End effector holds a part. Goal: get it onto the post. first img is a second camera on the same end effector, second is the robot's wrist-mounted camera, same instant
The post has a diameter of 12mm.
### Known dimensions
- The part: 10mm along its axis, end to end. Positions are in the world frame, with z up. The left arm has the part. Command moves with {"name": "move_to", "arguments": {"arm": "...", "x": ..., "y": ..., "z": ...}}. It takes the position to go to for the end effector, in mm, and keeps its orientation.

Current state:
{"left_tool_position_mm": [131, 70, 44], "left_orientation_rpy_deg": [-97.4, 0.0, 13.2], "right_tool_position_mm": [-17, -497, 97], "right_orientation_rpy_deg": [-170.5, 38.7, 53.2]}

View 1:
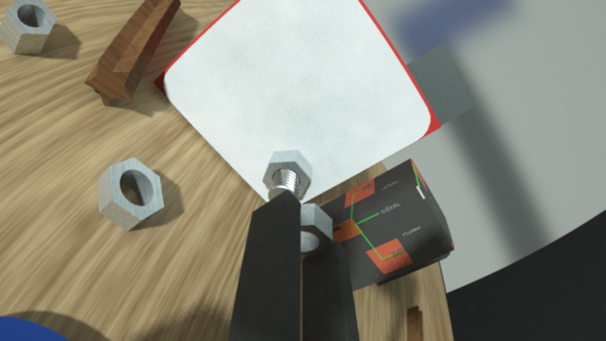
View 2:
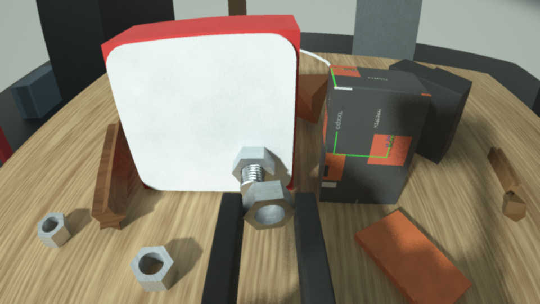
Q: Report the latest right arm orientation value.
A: [-170.5, 38.7, 53.2]
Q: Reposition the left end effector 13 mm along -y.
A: {"name": "move_to", "arguments": {"arm": "left", "x": 131, "y": 57, "z": 44}}
